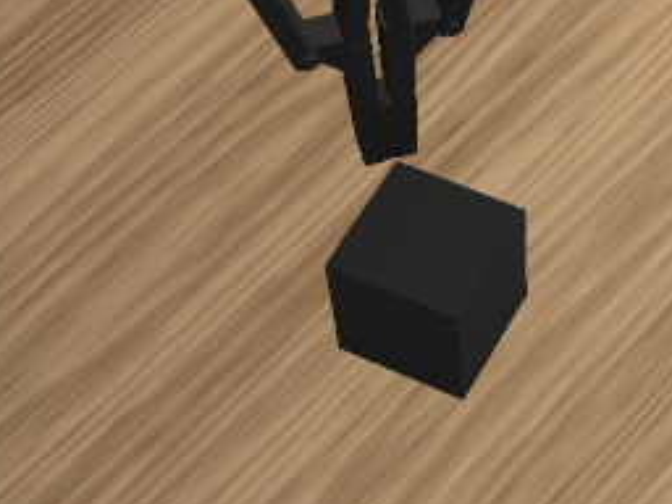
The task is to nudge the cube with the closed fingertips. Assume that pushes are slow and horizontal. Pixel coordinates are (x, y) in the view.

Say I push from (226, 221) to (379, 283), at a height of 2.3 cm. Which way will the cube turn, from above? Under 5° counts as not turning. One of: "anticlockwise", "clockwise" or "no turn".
anticlockwise
